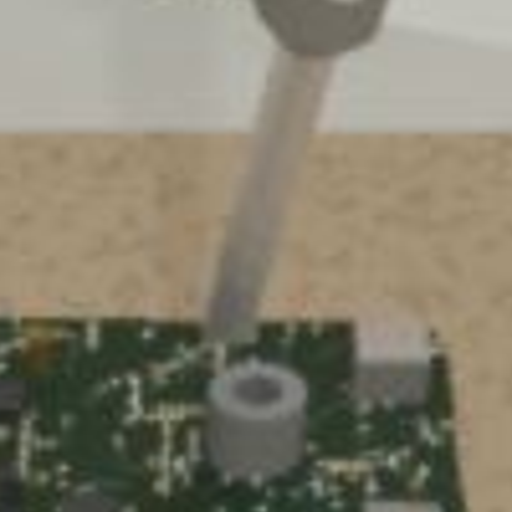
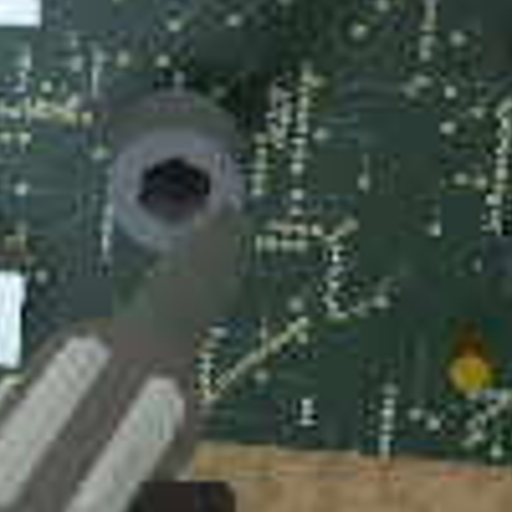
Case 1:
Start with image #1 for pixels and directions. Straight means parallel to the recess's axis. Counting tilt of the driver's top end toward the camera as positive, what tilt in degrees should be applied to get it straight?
-7.8°
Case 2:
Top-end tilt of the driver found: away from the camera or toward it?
The top end is tilted 7.8° toward the camera.
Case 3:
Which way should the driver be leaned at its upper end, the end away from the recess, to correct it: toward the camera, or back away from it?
Back away from it
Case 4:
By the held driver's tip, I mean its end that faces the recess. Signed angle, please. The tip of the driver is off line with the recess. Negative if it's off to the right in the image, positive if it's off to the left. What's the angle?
10.0°
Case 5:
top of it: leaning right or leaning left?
right
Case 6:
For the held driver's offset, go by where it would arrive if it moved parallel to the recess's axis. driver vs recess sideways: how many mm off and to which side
4.6 mm, left
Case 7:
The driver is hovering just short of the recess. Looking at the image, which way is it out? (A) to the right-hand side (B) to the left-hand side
B
